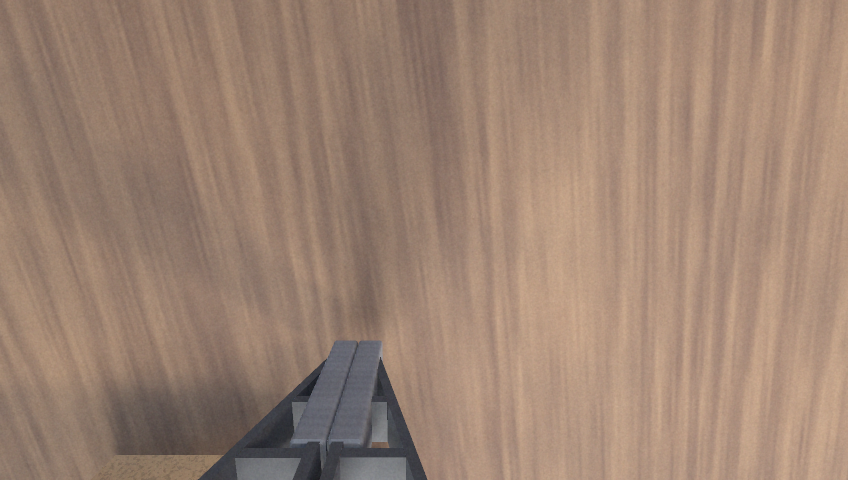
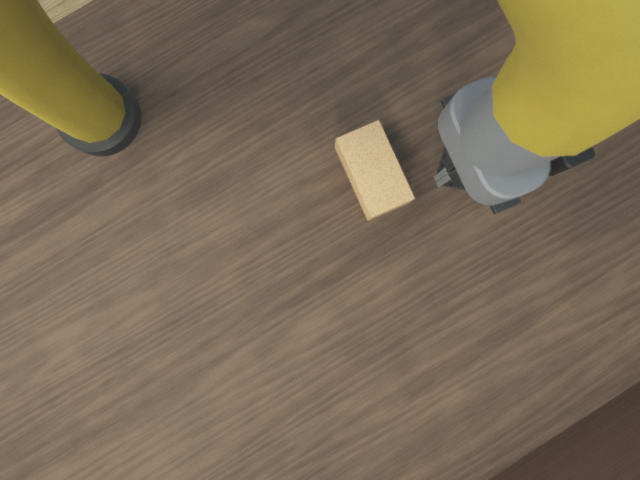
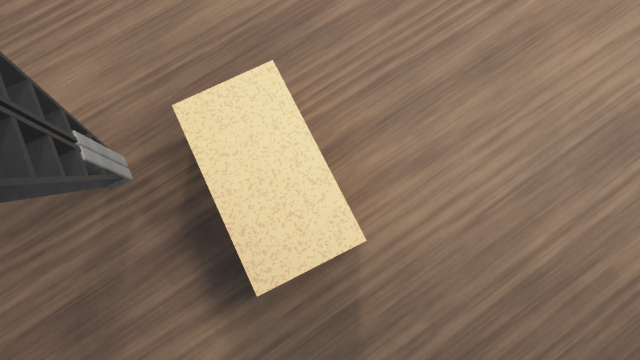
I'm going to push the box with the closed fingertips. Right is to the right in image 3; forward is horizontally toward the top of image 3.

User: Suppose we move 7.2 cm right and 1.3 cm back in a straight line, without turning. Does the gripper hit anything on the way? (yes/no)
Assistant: yes
